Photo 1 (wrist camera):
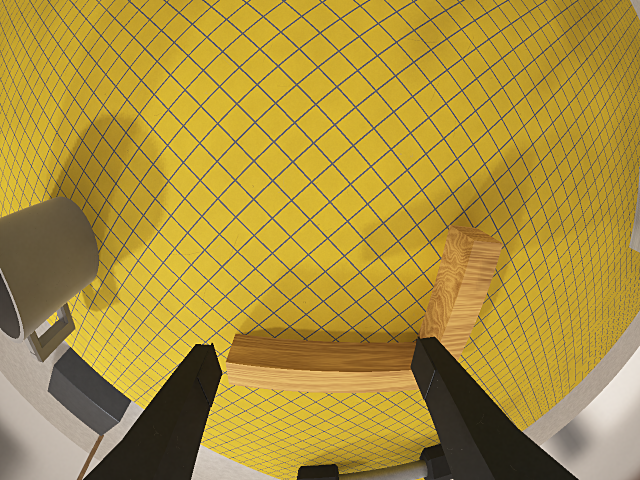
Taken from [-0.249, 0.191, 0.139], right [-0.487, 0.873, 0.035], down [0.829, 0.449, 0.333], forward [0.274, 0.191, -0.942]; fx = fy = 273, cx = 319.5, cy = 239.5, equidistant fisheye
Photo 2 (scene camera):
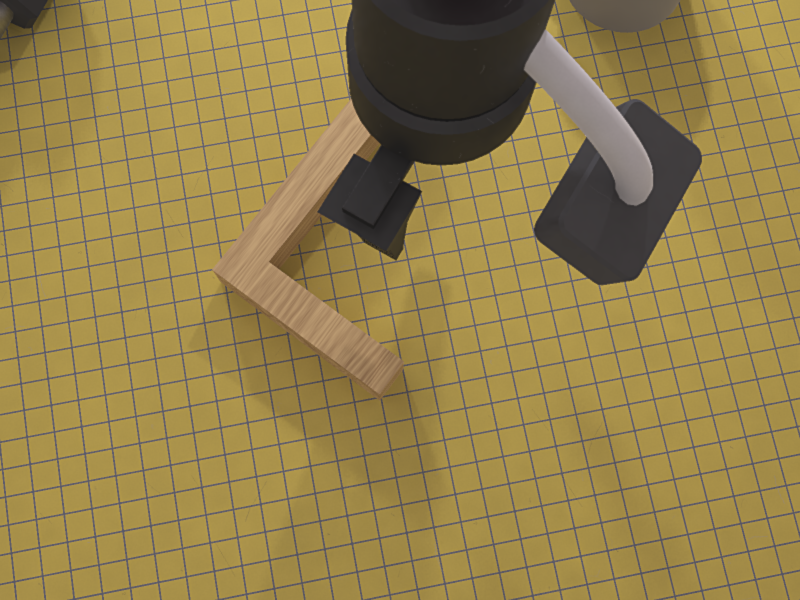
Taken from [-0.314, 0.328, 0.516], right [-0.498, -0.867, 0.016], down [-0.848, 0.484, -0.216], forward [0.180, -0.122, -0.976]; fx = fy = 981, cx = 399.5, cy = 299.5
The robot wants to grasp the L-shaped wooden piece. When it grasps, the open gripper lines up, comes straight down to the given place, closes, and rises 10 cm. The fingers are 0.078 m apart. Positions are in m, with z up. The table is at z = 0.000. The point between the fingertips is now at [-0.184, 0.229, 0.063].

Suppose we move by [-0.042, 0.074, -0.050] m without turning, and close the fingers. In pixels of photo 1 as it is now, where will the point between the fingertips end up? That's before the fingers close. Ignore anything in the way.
[457, 286]

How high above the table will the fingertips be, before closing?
0.013 m

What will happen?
It's held firmly, and lifts cleanly.
